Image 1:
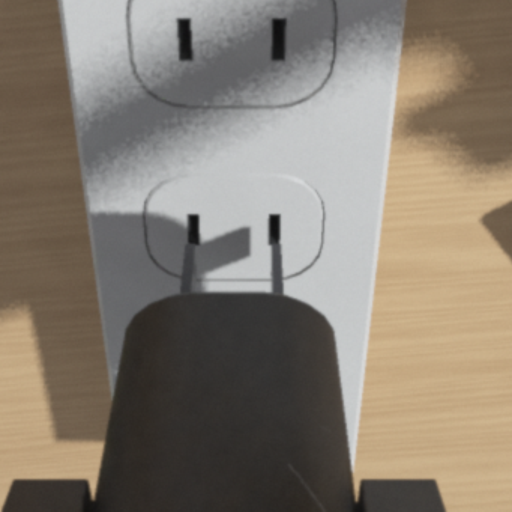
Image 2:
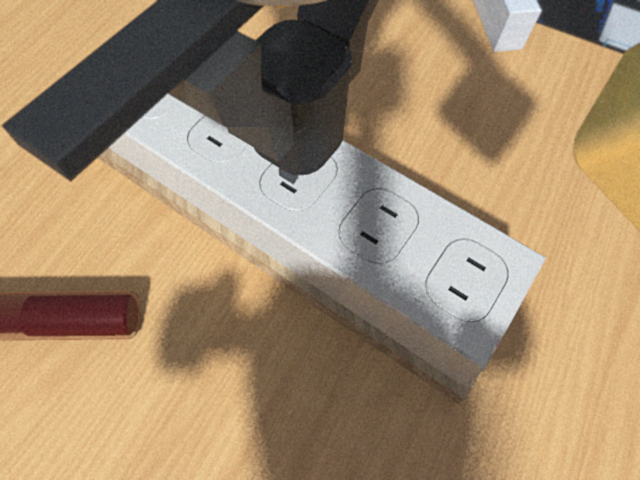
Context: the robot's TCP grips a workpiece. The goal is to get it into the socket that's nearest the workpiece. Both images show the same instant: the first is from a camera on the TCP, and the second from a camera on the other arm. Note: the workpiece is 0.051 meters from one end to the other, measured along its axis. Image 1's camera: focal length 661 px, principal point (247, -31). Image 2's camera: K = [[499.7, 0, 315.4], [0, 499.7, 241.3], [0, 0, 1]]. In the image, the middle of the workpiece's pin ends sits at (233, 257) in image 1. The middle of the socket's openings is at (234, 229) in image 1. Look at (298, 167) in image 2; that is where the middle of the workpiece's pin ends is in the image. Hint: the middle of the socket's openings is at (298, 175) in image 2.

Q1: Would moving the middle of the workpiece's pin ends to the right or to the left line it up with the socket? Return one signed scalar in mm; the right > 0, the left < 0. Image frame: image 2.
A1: 0
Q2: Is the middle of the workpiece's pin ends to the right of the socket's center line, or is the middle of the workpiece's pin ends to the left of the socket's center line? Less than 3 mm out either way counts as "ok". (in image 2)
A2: ok
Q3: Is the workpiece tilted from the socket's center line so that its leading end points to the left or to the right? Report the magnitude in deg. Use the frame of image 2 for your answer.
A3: left, 0.2 degrees
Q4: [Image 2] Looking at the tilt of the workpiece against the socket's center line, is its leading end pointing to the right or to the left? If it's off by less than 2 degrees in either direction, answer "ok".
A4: ok
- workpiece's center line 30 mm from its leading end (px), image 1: (227, 481)
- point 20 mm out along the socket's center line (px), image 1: (231, 349)
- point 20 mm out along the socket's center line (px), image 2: (298, 141)
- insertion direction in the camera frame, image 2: [-0.02, 0.43, 0.90]
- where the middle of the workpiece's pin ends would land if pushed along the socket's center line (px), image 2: (298, 175)
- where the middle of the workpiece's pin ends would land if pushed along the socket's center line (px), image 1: (234, 230)
